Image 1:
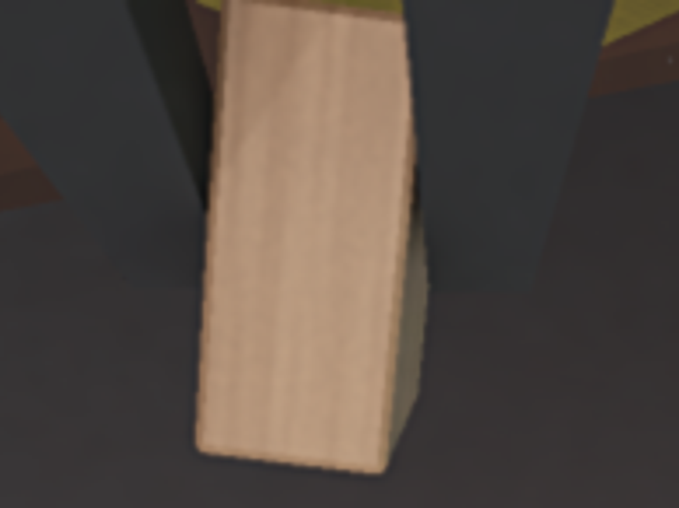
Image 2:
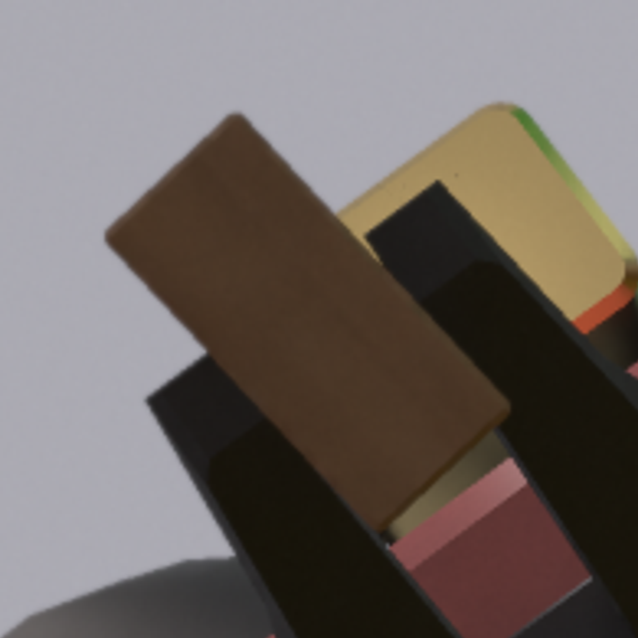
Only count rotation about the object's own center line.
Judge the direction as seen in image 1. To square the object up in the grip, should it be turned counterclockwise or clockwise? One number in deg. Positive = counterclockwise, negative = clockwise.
6
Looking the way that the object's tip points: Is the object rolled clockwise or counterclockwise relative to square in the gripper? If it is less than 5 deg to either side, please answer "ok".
clockwise
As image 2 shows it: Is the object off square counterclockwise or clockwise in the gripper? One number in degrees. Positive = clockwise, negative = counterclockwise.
-6
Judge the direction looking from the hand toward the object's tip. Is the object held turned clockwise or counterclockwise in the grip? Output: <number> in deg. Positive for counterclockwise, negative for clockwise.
-6
